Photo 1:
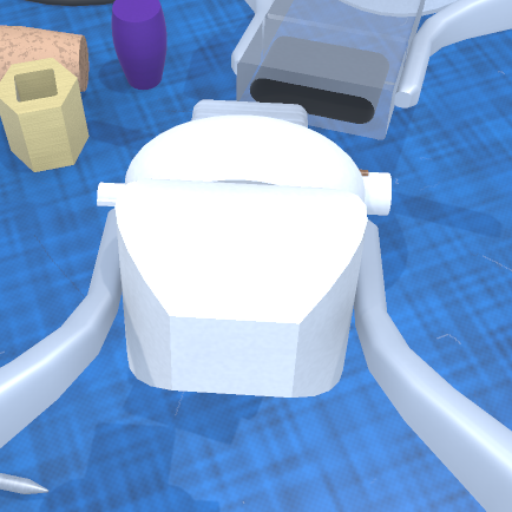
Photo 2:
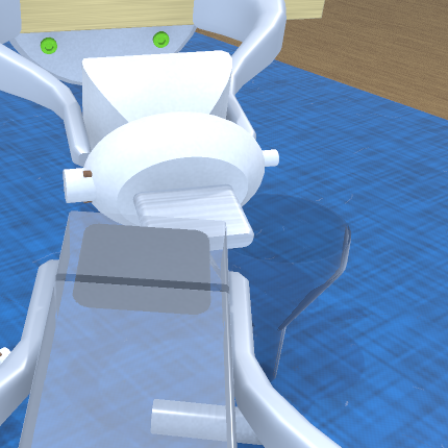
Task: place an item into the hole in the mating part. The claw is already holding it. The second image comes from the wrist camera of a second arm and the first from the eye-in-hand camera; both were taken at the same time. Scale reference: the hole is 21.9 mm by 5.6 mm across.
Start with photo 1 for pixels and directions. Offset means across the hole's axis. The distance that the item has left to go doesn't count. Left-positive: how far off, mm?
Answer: 9 mm

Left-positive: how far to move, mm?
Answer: -9 mm

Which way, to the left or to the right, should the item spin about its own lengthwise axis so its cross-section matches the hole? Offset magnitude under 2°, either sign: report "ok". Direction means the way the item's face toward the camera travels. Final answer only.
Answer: ok

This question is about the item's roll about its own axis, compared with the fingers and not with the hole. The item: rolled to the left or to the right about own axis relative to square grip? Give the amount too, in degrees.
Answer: 0°

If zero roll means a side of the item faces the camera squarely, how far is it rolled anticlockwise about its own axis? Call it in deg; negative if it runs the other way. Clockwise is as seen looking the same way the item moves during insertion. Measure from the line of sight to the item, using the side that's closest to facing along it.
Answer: 1

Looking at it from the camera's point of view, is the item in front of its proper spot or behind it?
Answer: behind

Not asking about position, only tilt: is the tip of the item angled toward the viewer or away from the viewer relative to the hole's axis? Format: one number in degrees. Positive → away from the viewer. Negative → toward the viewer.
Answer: 5
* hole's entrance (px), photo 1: (311, 101)
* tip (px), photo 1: (250, 109)
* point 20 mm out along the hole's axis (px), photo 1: (280, 172)
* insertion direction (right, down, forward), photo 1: [0.30, -0.60, 0.74]
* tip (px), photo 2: (202, 244)
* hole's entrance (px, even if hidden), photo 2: (146, 239)
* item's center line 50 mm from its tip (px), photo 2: (147, 100)
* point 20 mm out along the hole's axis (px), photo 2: (151, 173)
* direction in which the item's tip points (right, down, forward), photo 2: [0.20, 0.62, -0.76]
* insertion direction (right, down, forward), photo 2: [-0.05, 0.61, -0.79]
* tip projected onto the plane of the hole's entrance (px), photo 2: (202, 253)
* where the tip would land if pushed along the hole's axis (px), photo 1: (254, 101)

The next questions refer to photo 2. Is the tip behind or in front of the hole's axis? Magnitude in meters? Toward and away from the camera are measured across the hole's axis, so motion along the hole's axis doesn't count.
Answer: behind, 0.003 m

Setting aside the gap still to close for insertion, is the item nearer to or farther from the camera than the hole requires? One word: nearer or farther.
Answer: farther
